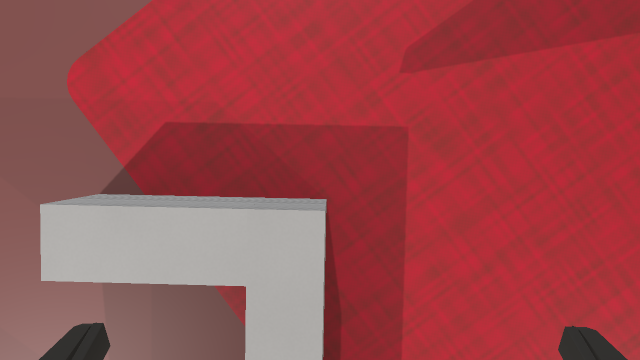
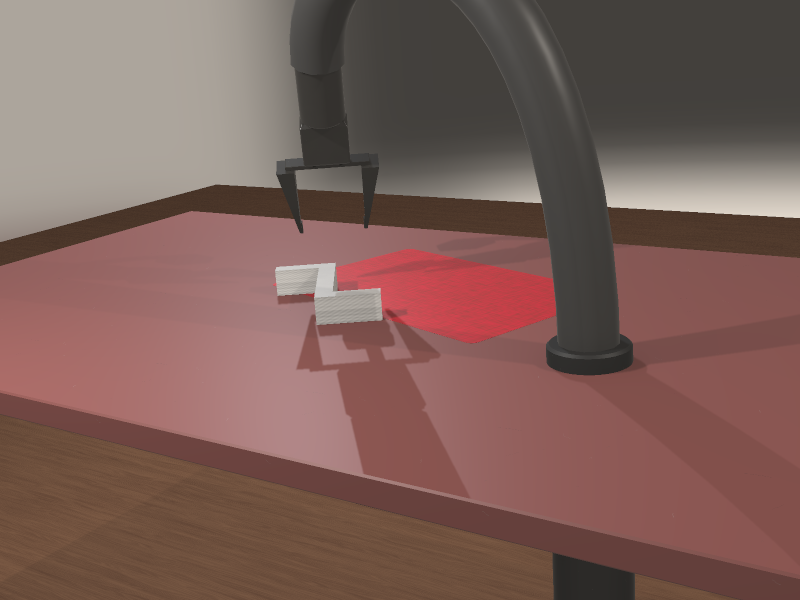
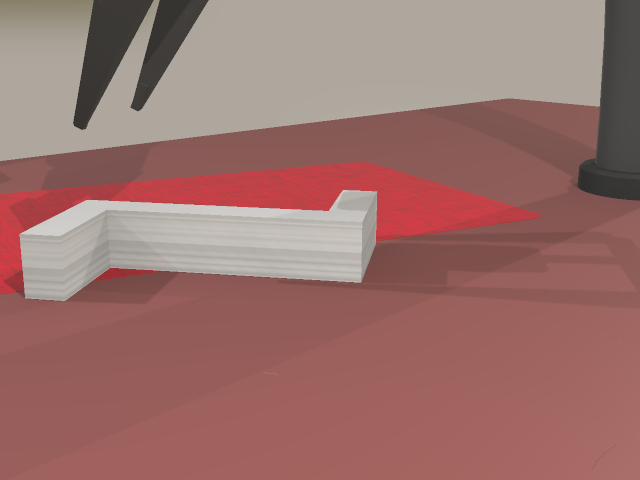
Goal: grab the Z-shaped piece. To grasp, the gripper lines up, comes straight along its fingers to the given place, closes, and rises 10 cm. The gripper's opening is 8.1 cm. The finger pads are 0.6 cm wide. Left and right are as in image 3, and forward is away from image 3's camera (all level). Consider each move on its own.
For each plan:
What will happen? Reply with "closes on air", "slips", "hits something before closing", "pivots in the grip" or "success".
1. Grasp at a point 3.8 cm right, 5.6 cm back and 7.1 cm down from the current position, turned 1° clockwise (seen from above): hits something before closing
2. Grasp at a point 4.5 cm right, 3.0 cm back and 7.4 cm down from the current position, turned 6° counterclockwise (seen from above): success
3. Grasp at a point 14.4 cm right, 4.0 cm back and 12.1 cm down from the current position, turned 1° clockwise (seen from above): hits something before closing
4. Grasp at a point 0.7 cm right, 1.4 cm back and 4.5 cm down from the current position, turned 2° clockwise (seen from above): closes on air
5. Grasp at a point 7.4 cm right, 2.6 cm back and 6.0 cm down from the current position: success
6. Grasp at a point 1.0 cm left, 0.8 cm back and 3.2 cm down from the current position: closes on air
